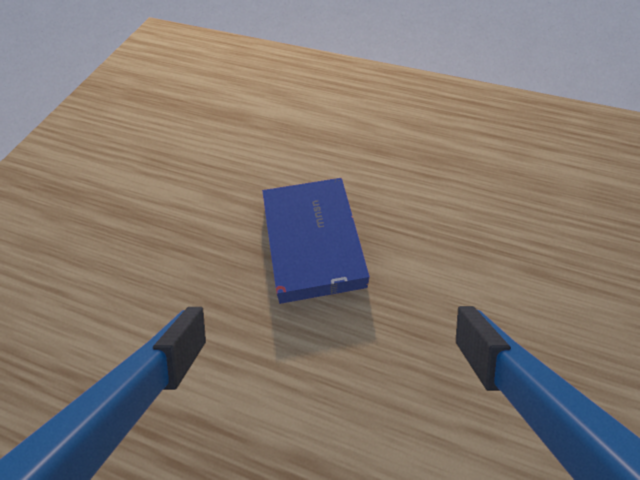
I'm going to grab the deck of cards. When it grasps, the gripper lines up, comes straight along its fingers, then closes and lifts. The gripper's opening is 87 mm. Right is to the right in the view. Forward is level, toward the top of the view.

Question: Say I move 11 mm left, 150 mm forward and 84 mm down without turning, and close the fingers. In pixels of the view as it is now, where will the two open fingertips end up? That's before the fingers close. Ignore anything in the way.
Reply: (252, 166) and (372, 165)

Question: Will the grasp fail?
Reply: Yes.

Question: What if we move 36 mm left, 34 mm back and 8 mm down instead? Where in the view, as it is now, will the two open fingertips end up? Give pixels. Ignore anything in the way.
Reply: (86, 434) and (355, 435)

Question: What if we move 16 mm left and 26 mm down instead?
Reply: (183, 347) and (398, 347)

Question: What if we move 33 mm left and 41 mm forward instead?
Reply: (140, 227) and (355, 226)

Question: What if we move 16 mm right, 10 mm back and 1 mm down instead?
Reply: (249, 353) and (510, 354)
